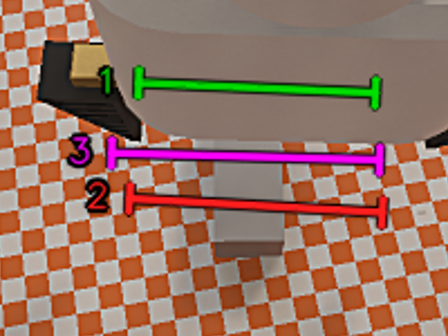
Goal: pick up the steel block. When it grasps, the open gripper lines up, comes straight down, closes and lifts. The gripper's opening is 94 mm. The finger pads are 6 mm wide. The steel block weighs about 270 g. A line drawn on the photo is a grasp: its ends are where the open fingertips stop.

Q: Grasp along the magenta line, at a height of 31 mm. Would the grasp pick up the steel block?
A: No
